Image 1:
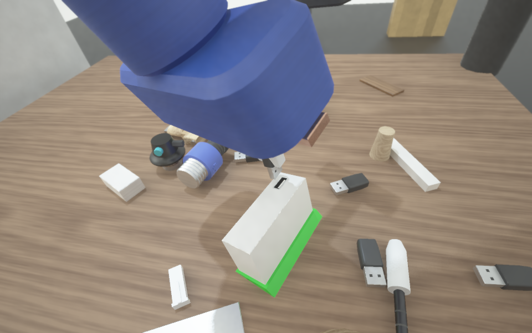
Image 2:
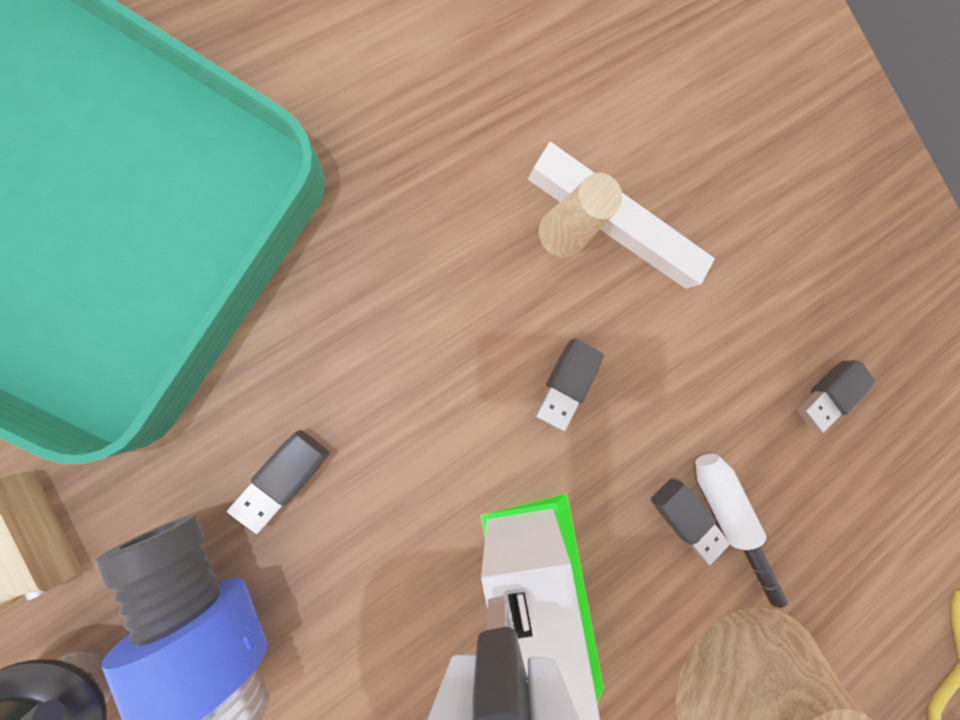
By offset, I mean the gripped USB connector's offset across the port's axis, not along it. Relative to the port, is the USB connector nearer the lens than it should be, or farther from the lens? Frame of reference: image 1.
Farther
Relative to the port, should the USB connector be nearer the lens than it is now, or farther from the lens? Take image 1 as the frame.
Nearer
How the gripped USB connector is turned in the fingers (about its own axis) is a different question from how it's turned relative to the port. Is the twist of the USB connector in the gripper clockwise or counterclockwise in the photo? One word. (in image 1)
counterclockwise
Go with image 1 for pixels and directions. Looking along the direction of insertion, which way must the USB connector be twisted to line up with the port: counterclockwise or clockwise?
clockwise
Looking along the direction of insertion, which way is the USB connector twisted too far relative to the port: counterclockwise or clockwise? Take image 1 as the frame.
counterclockwise
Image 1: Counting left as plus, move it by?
-1 mm
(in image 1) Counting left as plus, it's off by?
1 mm
